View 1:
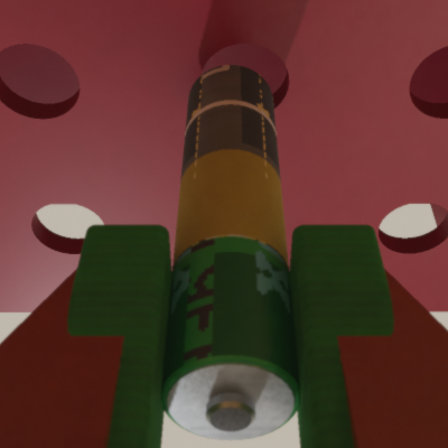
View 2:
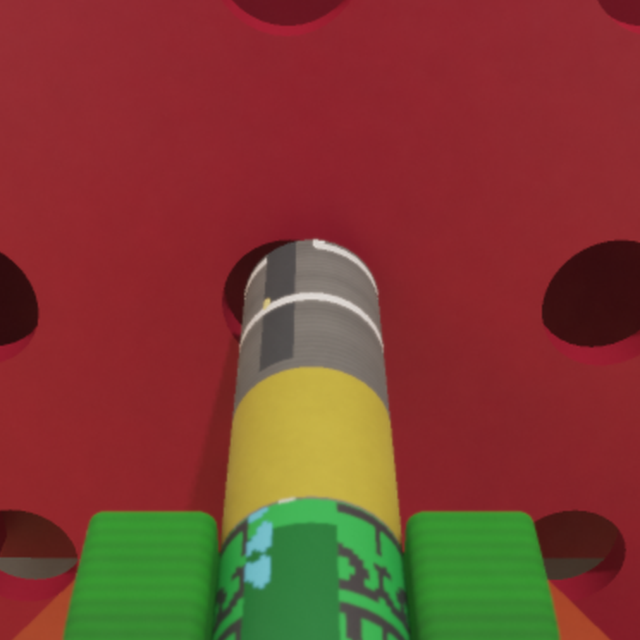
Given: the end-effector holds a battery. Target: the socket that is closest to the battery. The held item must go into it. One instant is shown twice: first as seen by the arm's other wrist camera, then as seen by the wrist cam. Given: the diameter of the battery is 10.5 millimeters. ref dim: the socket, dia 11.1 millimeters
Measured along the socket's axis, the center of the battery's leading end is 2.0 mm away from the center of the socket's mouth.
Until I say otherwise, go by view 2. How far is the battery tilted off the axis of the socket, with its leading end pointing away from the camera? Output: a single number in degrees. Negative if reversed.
-5

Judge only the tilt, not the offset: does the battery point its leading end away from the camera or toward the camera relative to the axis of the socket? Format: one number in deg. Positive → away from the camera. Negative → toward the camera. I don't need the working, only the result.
-5

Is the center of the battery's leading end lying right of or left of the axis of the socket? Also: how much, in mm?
right, 1.7 mm

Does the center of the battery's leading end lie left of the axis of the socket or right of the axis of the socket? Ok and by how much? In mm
right, 1.7 mm

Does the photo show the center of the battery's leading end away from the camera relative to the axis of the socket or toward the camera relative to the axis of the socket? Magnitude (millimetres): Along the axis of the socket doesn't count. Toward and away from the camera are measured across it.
toward, 1.5 mm

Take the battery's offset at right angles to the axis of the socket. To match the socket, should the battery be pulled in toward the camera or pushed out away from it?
Pushed out

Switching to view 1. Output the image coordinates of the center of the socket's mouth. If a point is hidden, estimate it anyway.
(244, 82)

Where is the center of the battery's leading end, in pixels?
(230, 101)

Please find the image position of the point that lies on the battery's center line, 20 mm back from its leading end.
(230, 202)

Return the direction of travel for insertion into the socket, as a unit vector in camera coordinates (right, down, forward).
[0.00, -0.70, 0.72]

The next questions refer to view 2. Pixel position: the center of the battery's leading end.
(311, 298)

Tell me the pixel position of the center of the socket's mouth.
(290, 304)

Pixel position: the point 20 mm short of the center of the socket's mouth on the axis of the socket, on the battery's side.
(284, 432)

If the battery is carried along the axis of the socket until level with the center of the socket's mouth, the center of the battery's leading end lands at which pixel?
(311, 288)

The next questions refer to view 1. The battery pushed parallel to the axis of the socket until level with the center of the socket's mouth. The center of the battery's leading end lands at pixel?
(230, 92)
